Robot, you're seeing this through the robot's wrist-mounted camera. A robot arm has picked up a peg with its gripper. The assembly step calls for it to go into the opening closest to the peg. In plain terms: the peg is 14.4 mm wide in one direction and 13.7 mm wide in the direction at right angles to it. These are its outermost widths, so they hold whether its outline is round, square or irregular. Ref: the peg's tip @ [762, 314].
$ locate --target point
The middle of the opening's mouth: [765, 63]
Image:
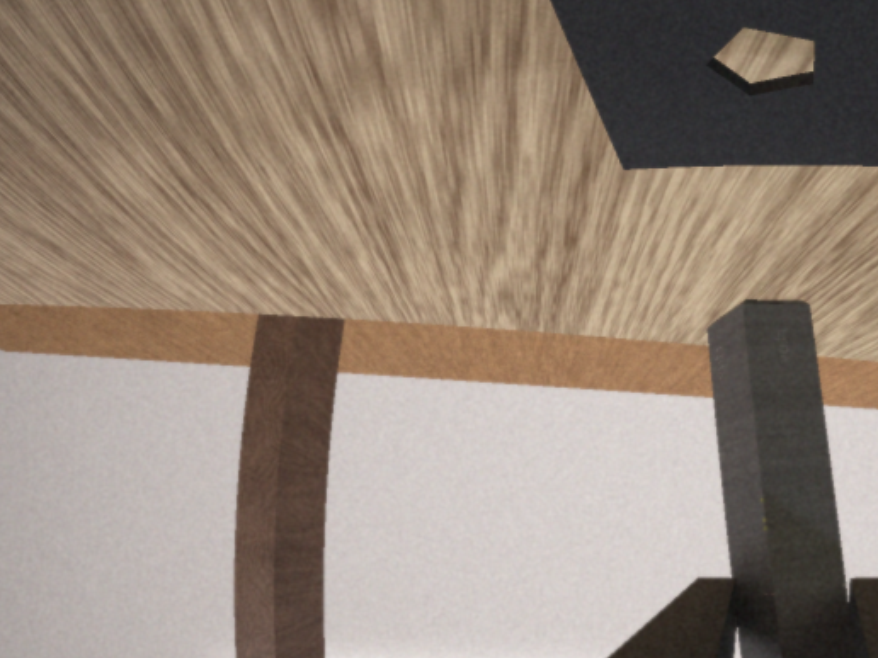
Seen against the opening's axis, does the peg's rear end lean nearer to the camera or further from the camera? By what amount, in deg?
nearer, 3 deg
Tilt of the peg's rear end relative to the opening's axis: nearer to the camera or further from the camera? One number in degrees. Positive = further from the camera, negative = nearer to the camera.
-3
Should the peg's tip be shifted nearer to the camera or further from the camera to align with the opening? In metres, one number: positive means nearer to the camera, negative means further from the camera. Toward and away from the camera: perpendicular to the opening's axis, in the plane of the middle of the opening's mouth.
+0.0047
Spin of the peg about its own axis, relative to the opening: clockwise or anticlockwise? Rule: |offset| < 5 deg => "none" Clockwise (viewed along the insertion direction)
none
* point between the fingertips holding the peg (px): [792, 595]
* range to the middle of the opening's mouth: 10.9 cm
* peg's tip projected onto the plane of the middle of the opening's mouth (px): [766, 82]
